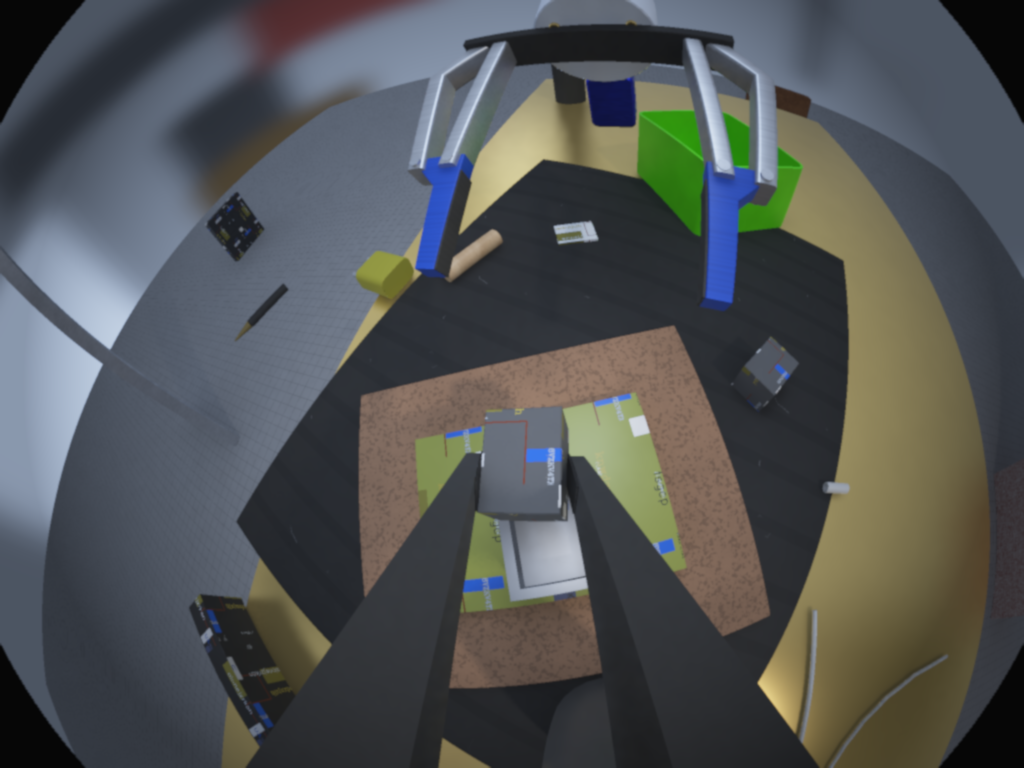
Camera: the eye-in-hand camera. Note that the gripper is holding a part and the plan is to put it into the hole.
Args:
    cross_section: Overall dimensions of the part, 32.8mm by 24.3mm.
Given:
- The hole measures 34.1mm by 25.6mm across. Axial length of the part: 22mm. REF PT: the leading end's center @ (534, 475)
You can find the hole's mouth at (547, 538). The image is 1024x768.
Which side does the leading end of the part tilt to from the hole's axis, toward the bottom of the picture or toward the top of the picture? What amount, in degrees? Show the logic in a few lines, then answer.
Leading end at (534, 475)
20 mm back along its center line: (522, 460)
If it were straight, that would be at (527, 459)
The difference has a component of 0.7 px toward the bottom of the picture
At about 3.18 px/mm, that's 0.7 / 3.18 = 0.2 mm
Its tail end leans asin(0.2 / 20) = 1° that way, so its leading end points toward the top of the picture
So: 1 degree up
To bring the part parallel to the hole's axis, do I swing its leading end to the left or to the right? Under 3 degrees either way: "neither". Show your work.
Leading end at (534, 475)
20 mm back along its center line: (522, 460)
If it were straight, that would be at (527, 459)
The difference has a component of 5.2 px to the left
At about 3.31 px/mm, that's 5.2 / 3.31 = 1.6 mm
Its tail end leans asin(1.6 / 20) = 5° that way, so its leading end points to the right
So: left
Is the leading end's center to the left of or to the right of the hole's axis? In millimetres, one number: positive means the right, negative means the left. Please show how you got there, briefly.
Leading end at (534, 475), hole at (547, 538)
Gap along the axis ≈ 9.8 mm
Pushed straight in, it lands at (537, 481)
Its miss has a component of 8.8 px to the left
Scale that way ≈ 2.7 px/mm
Offset = 8.8 / 2.7 = 3.3 mm
So: -3.3
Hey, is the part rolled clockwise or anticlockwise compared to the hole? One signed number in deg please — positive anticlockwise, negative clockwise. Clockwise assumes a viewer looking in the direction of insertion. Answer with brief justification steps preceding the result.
Across its leading end, its midline runs from (501, 475) to (568, 474)
Matched to the hole, that would run from (501, 482) to (568, 467)
So it's rolled about 12° clockwise
So: -12
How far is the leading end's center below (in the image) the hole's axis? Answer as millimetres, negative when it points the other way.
-21.9
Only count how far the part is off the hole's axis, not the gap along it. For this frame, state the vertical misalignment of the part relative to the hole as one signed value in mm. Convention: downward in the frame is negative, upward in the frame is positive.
+21.9 mm
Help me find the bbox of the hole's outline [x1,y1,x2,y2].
[505, 487, 591, 589]
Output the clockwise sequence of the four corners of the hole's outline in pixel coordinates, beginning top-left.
(505, 500), (572, 487), (591, 576), (520, 589)
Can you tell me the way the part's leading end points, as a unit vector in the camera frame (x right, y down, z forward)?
[0.24, 0.45, 0.86]
